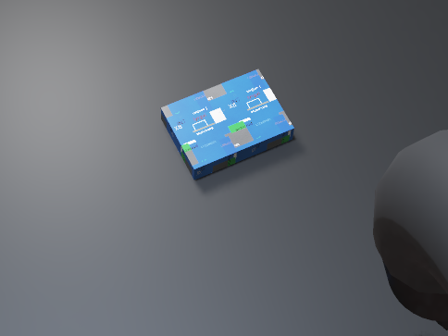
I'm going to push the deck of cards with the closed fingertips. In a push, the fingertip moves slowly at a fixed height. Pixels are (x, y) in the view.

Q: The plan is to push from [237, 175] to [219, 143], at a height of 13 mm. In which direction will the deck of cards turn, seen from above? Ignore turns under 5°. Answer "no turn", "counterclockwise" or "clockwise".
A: clockwise
